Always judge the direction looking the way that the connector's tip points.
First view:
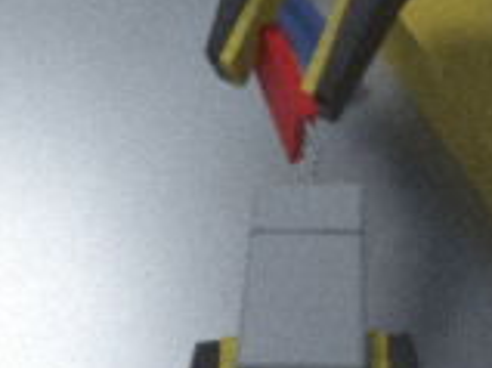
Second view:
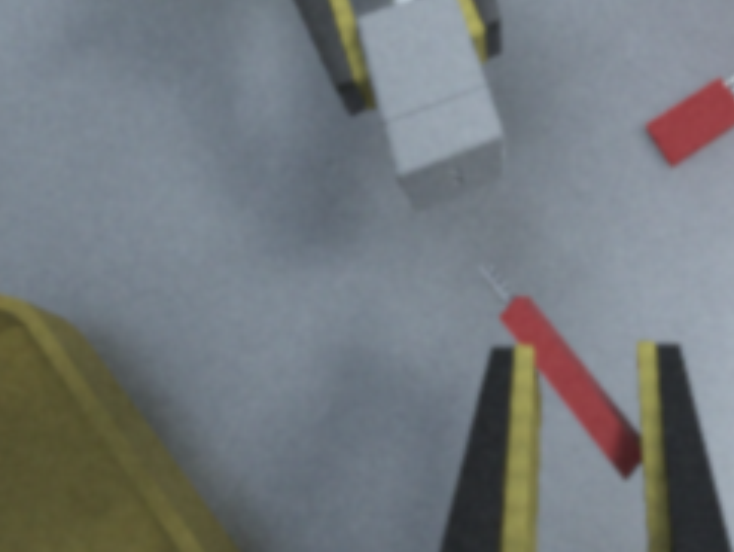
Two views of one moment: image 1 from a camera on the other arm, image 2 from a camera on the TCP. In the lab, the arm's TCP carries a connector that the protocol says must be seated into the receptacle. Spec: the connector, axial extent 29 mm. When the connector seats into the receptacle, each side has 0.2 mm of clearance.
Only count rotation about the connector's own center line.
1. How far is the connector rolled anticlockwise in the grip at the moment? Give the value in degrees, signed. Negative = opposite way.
2
